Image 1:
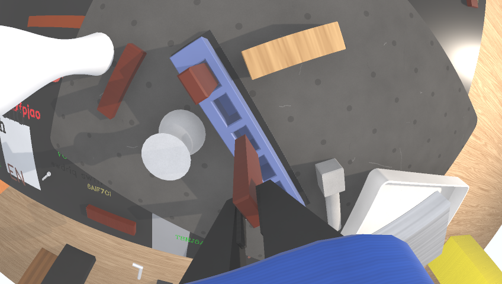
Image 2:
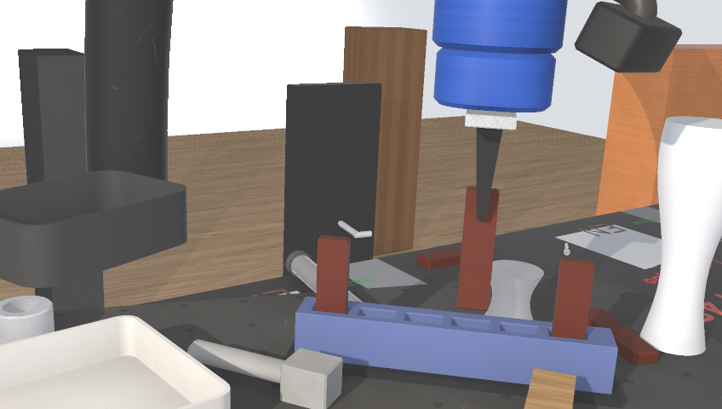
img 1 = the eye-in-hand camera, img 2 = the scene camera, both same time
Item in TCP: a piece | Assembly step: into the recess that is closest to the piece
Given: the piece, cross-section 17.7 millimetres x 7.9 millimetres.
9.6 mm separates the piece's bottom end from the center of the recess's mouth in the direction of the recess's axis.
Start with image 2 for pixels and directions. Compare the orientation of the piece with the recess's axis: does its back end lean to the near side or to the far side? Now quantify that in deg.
0 deg

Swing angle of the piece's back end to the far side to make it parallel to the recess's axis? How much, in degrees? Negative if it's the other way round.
0

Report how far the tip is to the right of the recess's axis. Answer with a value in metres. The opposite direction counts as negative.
0.000
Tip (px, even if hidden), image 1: (246, 146)
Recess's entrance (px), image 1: (246, 141)
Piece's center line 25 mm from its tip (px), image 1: (247, 163)
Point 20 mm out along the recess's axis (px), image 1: (246, 153)
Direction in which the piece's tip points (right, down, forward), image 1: [-0.05, -0.38, 0.92]
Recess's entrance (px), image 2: (471, 323)
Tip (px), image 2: (472, 307)
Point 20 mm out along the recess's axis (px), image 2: (474, 290)
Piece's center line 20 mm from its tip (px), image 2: (475, 274)
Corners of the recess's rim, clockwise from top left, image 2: (453, 317), (489, 321), (489, 329), (452, 325)
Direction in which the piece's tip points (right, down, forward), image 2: [-0.04, 0.96, 0.27]
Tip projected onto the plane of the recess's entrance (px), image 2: (470, 323)
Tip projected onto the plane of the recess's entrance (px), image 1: (246, 141)

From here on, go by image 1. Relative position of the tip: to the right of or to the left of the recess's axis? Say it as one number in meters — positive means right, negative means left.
0.000
